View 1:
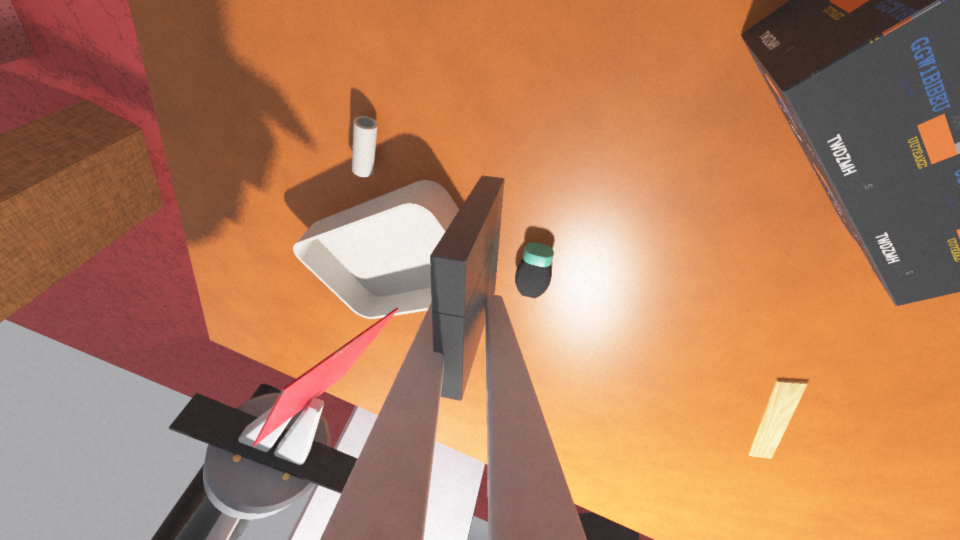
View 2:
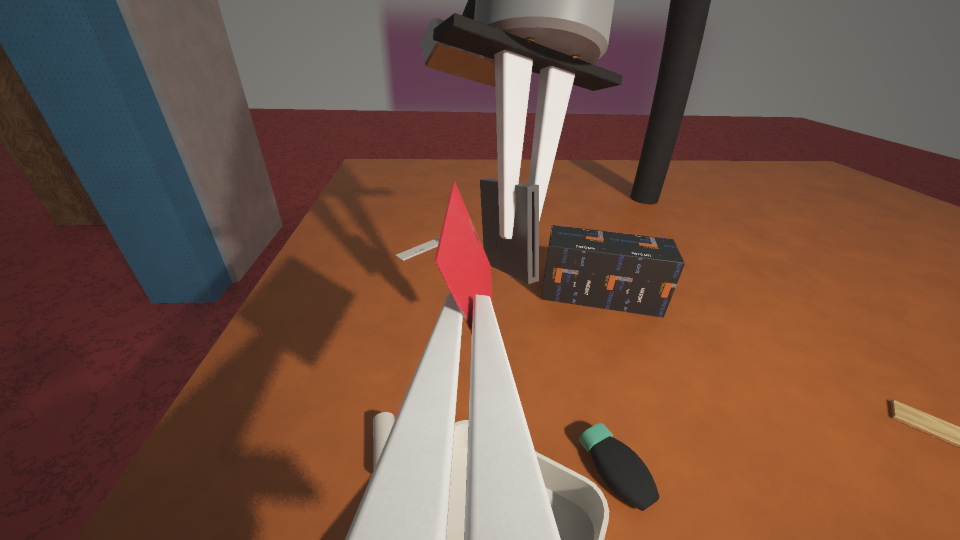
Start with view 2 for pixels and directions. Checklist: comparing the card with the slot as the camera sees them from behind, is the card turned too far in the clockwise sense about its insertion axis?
No
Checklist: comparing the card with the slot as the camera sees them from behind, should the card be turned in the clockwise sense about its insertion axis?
Yes
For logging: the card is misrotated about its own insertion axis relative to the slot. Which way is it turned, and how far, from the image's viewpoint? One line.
counterclockwise 20 degrees
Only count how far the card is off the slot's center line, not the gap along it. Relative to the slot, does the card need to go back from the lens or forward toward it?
Back from the lens, 45.6 mm.
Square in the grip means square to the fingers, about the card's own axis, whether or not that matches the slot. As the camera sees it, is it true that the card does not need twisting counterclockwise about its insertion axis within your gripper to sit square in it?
Yes
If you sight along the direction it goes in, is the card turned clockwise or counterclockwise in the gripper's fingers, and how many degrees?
Counterclockwise, 25 degrees
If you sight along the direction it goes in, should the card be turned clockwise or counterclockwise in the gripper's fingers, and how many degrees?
Clockwise, 25 degrees
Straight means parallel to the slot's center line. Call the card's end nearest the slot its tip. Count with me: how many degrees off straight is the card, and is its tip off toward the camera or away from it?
26 degrees, away from the camera.
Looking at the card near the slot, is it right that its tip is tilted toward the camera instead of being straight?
No
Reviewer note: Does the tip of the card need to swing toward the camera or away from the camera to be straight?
The tip needs to swing 26° toward the camera.
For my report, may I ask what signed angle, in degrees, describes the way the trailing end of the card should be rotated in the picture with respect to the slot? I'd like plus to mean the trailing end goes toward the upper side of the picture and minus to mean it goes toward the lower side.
+22°
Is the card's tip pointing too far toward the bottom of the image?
No
